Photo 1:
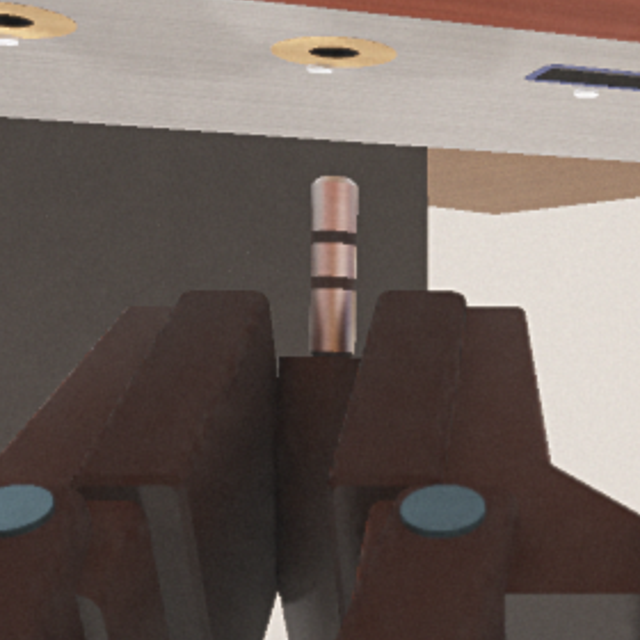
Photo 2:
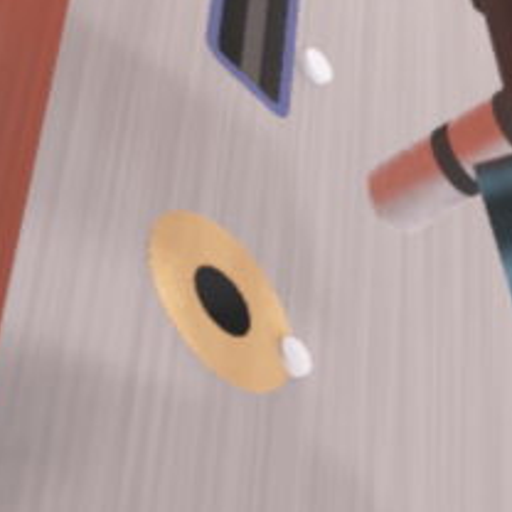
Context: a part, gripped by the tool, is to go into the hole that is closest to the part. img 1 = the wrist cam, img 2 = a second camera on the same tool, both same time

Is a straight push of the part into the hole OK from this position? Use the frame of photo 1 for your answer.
Yes. It's lined up and straight, so guide it straight in.
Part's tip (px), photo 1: (335, 179)
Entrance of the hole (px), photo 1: (334, 52)
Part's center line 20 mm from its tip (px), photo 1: (330, 435)
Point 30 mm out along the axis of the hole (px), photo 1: (339, 439)
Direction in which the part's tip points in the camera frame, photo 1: [0.02, -1.00, -0.05]
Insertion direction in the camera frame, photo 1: [0.00, -1.00, -0.08]
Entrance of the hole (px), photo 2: (222, 301)
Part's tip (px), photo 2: (384, 205)
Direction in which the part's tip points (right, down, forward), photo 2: [-0.84, 0.45, 0.31]
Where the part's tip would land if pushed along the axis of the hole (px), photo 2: (222, 302)
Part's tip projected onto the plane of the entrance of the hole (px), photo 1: (333, 52)
